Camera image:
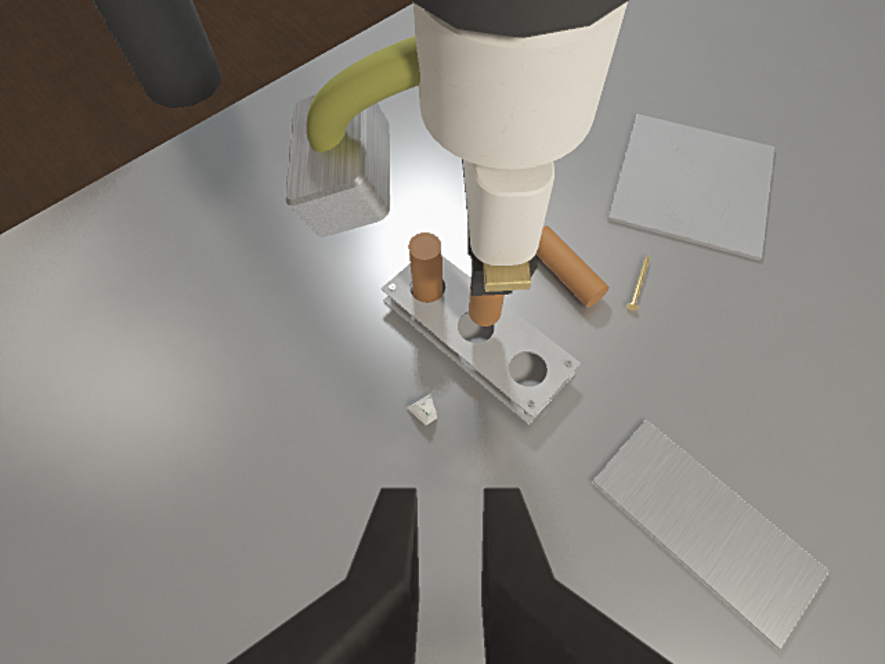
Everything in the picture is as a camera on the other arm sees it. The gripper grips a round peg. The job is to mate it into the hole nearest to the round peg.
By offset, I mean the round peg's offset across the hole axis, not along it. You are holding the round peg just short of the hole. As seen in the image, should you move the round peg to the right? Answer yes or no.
No
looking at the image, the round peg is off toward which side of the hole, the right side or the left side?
the right side
